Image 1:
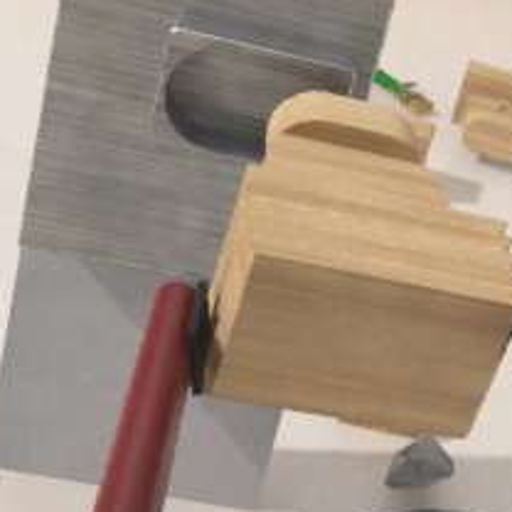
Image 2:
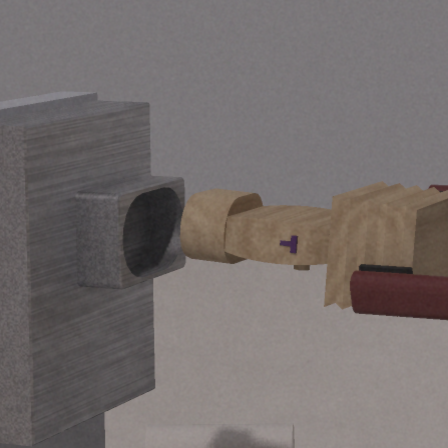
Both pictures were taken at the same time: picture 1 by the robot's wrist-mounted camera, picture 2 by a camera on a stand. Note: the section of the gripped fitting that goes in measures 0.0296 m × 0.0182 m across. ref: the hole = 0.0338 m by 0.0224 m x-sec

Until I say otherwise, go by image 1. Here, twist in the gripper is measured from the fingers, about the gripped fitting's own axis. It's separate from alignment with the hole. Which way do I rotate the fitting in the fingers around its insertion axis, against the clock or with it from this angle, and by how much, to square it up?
Against the clock, 18°
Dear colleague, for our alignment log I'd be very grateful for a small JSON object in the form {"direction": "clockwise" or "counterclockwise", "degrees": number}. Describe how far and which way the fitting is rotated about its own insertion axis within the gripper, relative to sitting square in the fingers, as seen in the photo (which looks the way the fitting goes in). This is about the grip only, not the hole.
{"direction": "clockwise", "degrees": 18}
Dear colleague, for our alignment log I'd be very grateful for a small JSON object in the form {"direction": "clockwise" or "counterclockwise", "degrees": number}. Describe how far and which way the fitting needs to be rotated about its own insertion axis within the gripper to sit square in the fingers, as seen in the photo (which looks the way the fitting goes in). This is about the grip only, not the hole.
{"direction": "counterclockwise", "degrees": 18}
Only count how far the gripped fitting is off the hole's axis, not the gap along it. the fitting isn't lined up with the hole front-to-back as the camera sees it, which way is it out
back, away from the camera
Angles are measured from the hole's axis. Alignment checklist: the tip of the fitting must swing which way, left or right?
right
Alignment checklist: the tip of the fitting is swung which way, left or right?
left
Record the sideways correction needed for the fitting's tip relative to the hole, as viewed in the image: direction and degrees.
Right, 4°
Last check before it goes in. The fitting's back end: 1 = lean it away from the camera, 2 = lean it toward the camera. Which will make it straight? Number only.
2
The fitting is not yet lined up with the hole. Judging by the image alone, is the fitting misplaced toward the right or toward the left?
Toward the right
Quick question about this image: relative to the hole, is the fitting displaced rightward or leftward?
It's displaced rightward.
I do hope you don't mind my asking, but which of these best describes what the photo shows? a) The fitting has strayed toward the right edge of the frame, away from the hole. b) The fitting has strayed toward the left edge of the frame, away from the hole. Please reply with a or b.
a
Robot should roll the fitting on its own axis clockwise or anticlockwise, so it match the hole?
anticlockwise
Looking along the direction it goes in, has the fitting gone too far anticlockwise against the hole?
No
